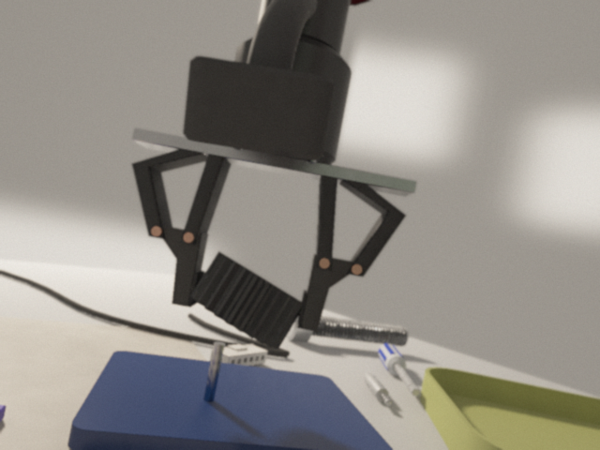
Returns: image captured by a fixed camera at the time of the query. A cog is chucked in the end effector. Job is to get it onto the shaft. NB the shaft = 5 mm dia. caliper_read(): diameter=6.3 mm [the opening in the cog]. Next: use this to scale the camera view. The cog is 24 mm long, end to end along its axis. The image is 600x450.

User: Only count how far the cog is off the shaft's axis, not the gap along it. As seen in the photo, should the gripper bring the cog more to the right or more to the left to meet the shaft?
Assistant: It should bring it more to the left.
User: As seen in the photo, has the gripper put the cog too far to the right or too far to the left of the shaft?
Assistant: It has put it too far to the right.
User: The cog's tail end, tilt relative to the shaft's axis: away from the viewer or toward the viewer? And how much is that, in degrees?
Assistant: away, 3.9°
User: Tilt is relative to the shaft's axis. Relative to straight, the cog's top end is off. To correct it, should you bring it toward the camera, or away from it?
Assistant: toward
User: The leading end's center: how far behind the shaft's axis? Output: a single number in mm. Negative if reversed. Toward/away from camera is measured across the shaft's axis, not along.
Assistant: -0.8
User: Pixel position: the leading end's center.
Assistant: (235, 321)
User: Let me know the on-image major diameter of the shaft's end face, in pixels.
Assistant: 11 px
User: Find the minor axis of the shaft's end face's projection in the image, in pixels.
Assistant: 3 px
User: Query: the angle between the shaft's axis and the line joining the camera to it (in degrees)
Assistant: 76.3°
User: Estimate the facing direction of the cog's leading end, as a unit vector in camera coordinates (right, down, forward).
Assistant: [-0.52, 0.85, -0.13]
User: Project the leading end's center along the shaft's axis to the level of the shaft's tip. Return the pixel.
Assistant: (230, 345)
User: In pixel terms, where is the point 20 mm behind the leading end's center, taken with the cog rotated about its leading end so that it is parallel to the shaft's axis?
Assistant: (243, 279)
